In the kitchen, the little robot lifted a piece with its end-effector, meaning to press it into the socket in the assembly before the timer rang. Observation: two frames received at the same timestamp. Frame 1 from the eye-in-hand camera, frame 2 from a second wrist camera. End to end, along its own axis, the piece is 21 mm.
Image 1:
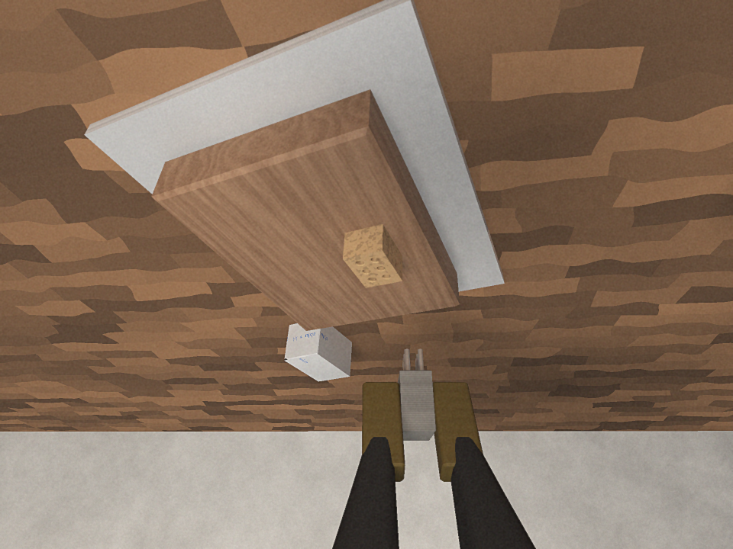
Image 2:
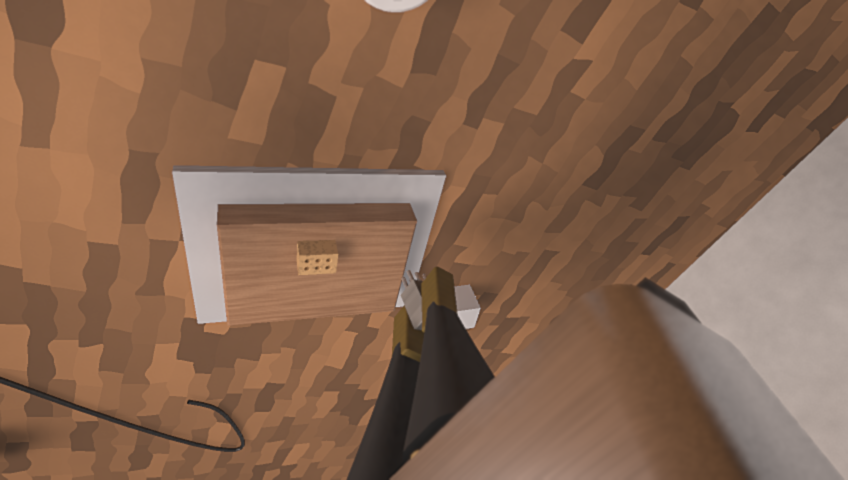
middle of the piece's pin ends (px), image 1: [412, 354]
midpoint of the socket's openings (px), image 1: [373, 270]
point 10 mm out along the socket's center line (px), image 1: [372, 309]
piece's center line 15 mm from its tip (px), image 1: [415, 410]
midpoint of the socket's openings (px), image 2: [318, 264]
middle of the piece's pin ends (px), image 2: [413, 276]
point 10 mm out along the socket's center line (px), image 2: [321, 286]
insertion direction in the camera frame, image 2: [-0.27, -0.67, 0.69]
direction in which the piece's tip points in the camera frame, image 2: [-0.34, -0.66, 0.67]
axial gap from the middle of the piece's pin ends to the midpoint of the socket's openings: 6 mm
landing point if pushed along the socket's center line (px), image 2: [409, 263]
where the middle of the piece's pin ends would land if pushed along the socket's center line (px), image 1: [412, 333]
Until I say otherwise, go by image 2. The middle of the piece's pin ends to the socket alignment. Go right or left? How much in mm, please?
30 mm left
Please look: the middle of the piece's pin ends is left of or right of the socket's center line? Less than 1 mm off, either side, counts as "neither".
right
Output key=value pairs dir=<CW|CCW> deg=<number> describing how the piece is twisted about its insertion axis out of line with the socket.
dir=CW deg=23
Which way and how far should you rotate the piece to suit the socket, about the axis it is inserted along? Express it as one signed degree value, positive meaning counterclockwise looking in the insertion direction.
+23°
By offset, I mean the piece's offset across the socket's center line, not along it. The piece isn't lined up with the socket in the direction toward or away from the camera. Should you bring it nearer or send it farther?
Nearer
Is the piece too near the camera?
No
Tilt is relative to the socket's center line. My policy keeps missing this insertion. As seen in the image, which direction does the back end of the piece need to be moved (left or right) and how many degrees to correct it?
Left, 4 degrees
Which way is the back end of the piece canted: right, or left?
It's canted right.
